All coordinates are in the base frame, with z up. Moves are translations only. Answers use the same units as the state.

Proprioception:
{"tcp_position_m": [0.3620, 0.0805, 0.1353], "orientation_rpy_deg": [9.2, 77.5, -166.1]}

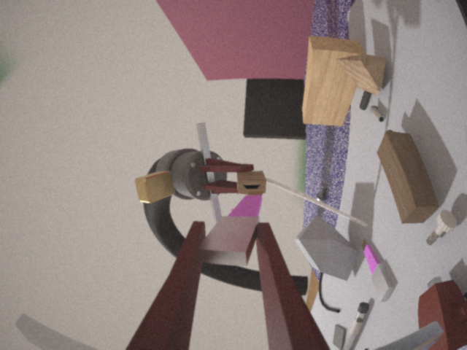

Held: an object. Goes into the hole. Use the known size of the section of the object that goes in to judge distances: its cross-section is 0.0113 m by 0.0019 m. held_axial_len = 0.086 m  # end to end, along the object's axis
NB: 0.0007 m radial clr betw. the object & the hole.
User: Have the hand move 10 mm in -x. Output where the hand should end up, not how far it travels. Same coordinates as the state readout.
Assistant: [0.3520, 0.0805, 0.1353]
